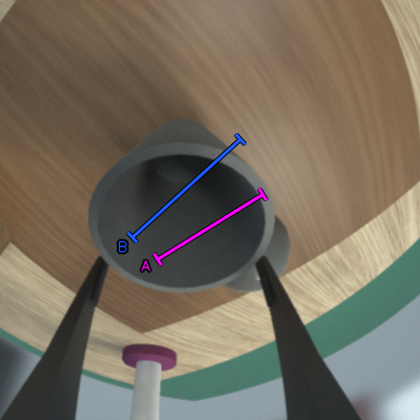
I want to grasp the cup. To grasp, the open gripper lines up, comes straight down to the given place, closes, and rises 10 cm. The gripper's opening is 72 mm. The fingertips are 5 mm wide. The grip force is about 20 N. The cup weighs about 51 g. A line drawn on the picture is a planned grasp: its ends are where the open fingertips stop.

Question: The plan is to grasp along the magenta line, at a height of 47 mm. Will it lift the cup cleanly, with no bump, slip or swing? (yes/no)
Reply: no
